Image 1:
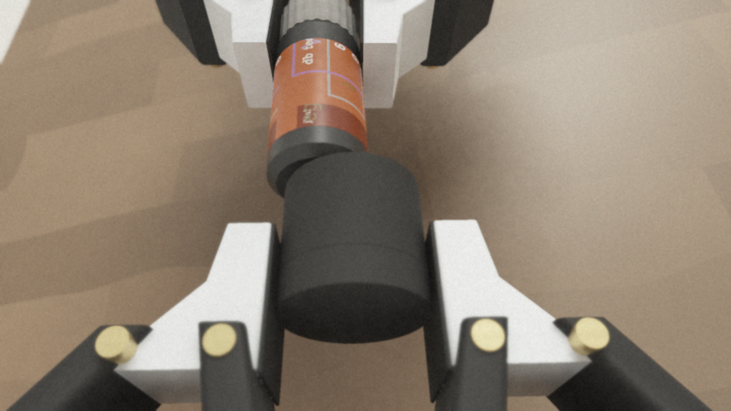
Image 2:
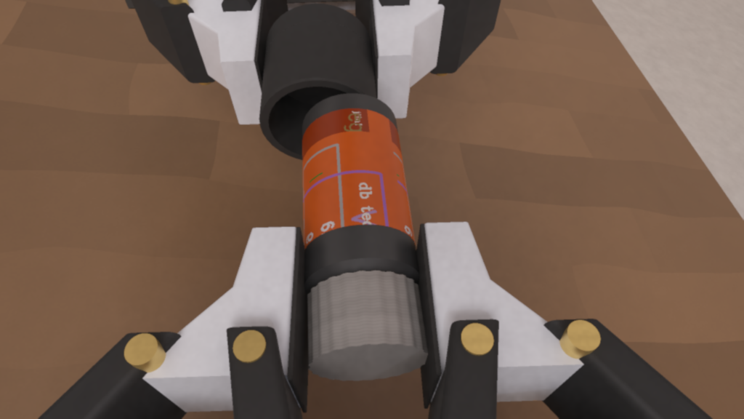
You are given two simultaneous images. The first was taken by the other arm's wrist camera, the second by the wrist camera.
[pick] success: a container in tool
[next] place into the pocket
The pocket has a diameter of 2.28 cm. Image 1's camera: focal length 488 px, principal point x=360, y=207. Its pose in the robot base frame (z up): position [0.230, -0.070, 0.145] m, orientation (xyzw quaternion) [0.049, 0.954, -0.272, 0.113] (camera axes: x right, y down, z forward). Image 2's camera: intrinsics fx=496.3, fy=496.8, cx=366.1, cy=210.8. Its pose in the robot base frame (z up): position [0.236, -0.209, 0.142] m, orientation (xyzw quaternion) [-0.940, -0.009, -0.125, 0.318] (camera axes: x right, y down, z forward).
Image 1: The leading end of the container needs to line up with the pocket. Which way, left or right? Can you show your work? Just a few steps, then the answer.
Leading end at x=318, y=185, pocket at x=352, y=194
Gap along the axis ≈ 1.2 mm
Pushed straight in, it lands at x=318, y=189
Its miss has a component of 34.1 px left
Scale that way ≈ 4.98 px/mm
Offset = 34.1 / 4.98 = 6.8 mm
So: Right

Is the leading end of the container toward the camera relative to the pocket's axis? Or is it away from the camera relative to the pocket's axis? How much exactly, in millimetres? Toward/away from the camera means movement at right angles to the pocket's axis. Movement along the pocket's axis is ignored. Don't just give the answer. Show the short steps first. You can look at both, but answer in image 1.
Image 1: leading end at x=318, y=185, pocket at x=352, y=194
Image 2: leading end at x=349, y=122, pocket at x=319, y=125
Let g be the gap along the axis, d the offset away from image 1's camera, and s the offset to the right in image 1
s ≈ -6.9 mm
In image 1 it looks 2.0 mm out along the axis: 0.81 g - 0.59 d - 0.03 s = 2.0
In image 2 it looks -0.8 mm out along the axis: 0.72 g + 0.69 d + 0.09 s = -0.8
Solving: g = 1.2 mm, d = -1.5 mm
So: Toward, 1.5 mm

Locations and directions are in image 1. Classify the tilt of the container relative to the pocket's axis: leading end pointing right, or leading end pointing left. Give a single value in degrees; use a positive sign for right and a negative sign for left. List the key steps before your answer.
Leading end at x=318, y=185
50 mm back along its center line: x=318, y=34
If it were straight, that would be at x=323, y=32
The difference has a component of 5.5 px left
At about 3.86 px/mm, that's 5.5 / 3.86 = 1.4 mm
Its back end leans asin(1.4 / 50) = 2° that way, so its leading end points right
So: +2

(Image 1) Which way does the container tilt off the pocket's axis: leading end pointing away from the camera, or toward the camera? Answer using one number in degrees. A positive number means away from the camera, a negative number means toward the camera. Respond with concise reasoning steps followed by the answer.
Leading end at x=318, y=185
50 mm back along its center line: x=318, y=34
If it were straight, that would be at x=323, y=32
The difference has a component of 2.2 px away from the camera
At about 3.33 px/mm, that's 2.2 / 3.33 = 0.7 mm
Its back end leans asin(0.7 / 50) = 1° that way, so its leading end points toward the camera
So: -1
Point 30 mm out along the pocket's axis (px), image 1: x=350, y=93
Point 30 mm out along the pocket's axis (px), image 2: x=319, y=238
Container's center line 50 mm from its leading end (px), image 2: x=367, y=340
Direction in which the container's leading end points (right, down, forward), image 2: [-0.08, -0.83, 0.55]
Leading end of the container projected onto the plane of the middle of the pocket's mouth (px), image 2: x=348, y=118

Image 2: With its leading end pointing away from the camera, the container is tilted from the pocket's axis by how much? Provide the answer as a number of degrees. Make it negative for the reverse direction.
-1

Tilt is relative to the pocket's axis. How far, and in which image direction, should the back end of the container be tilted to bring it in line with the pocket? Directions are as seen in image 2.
2° to the left

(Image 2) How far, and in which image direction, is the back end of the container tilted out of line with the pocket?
2° to the right
